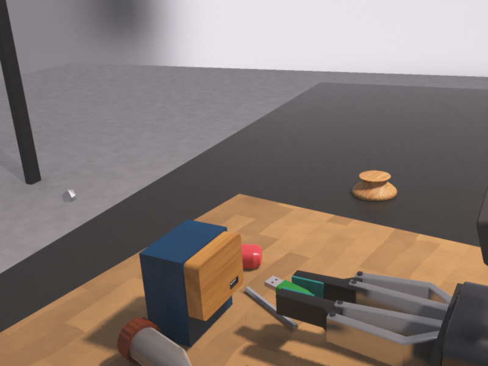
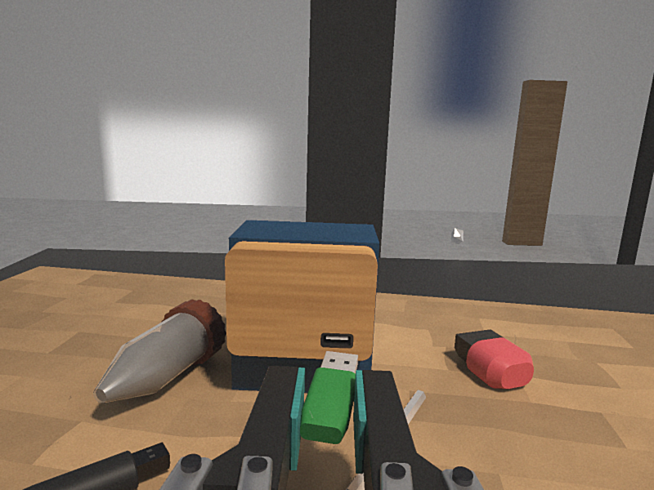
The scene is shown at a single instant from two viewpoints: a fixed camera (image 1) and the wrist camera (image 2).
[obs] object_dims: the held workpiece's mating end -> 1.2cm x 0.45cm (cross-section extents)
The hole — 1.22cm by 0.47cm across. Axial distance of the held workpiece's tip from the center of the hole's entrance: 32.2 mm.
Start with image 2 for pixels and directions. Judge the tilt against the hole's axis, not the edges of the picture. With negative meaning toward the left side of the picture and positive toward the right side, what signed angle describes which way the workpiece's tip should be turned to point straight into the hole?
-10°
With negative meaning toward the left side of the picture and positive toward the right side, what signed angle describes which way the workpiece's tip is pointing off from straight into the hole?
+10°
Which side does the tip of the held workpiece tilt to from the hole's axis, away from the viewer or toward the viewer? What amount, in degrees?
7° toward
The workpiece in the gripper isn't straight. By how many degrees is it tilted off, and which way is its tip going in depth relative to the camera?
7°, tip toward the camera
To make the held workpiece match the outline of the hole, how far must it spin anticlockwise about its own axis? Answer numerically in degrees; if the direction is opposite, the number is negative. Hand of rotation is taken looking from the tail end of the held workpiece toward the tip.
0
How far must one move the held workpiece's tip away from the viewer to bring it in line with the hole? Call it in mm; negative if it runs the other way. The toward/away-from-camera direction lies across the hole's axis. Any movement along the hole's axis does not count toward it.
8.9
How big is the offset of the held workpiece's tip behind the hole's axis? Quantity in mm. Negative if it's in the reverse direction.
-8.9
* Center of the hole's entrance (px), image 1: (234, 282)
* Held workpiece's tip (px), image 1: (268, 280)
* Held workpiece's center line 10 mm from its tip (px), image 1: (278, 285)
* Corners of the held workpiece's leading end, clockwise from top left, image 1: (264, 281), (273, 275), (272, 279), (264, 286)
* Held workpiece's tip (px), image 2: (341, 357)
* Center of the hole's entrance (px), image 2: (336, 340)
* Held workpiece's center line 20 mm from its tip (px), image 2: (332, 392)
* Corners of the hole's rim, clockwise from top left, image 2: (323, 335), (350, 336), (350, 346), (323, 344)
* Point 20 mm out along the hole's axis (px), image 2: (336, 362)
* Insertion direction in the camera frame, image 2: [0.03, -0.25, 0.97]
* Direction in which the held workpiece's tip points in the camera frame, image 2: [0.19, -0.36, 0.91]
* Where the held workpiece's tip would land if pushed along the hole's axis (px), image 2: (341, 322)
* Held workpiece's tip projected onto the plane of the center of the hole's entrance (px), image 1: (234, 272)
